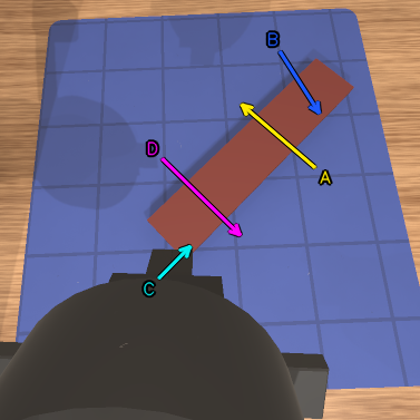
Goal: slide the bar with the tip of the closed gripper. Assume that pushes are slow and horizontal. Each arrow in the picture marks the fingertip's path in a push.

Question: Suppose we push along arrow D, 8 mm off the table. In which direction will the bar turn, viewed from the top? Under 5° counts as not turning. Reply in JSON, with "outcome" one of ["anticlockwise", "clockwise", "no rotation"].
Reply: {"outcome": "anticlockwise"}
